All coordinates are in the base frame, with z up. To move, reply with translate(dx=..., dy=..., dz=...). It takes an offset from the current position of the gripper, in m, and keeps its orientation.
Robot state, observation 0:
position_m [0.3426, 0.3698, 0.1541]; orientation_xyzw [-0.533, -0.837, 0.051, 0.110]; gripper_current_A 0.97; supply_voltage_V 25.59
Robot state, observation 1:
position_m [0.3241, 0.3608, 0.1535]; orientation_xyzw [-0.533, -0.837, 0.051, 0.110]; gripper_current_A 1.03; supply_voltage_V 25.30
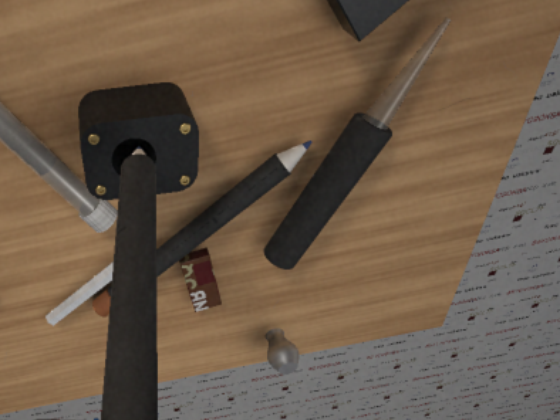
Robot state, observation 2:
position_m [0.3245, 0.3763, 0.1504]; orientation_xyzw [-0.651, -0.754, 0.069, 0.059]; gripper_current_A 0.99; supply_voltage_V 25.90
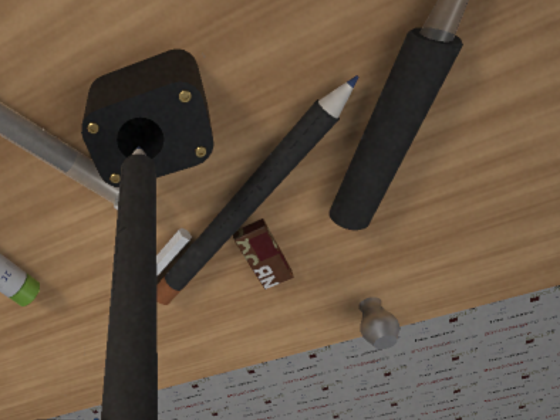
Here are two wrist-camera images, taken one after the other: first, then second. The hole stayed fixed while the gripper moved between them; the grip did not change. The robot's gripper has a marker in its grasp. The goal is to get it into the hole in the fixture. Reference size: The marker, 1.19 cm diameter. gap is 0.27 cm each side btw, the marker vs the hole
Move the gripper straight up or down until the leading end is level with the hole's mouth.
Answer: translate(dx=0.0000, dy=0.0000, dz=-0.0056)
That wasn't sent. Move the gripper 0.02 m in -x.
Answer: translate(dx=-0.0200, dy=0.0000, dz=0.0000)
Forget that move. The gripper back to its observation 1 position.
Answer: translate(dx=-0.0004, dy=-0.0155, dz=0.0031)
